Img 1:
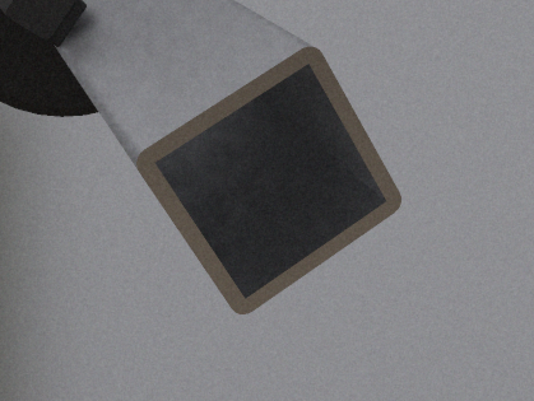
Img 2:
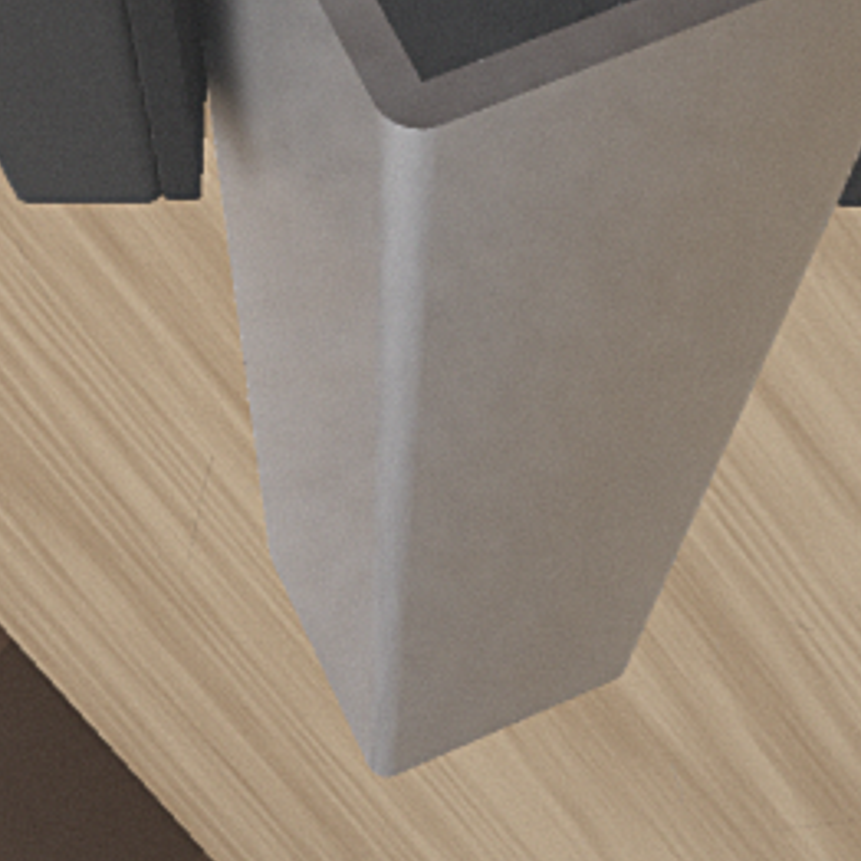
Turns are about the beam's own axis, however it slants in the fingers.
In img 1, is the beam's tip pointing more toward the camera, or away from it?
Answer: toward
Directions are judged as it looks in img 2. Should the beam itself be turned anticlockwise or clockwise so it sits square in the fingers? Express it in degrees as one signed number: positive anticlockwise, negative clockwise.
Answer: -25
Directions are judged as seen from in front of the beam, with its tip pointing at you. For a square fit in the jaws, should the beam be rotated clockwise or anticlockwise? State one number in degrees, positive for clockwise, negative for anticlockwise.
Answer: -25
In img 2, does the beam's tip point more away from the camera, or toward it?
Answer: away
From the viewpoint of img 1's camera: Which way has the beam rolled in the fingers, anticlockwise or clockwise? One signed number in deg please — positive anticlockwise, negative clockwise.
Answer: -25
